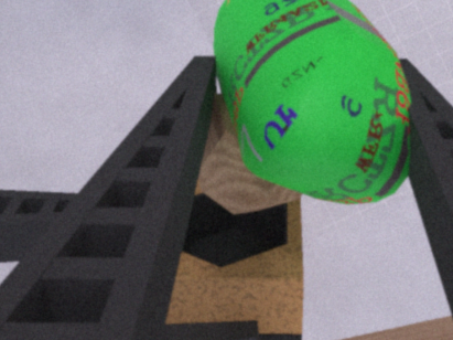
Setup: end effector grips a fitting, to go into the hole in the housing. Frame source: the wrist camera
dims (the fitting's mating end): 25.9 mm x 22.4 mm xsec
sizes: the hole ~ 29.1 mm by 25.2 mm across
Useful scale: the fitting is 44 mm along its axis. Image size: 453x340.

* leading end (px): (226, 188)
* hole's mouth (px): (227, 221)
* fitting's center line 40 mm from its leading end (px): (340, 29)
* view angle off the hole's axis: 55 deg
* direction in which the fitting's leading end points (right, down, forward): [-0.56, 0.80, 0.24]
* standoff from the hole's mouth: 12.9 mm
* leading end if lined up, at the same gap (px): (226, 169)
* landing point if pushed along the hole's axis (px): (227, 242)
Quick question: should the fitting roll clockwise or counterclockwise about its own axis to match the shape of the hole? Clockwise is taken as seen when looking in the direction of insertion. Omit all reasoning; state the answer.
clockwise
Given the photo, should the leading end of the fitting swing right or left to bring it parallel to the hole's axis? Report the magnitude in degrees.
right, 33 deg
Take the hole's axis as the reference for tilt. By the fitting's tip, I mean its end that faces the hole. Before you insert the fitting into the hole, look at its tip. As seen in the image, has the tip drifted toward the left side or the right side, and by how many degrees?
The left side, 33 degrees
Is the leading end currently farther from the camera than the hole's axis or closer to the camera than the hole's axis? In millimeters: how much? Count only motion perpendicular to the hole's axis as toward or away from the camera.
closer, 7.1 mm
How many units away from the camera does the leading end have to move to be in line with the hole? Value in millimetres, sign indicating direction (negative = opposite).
+7.1
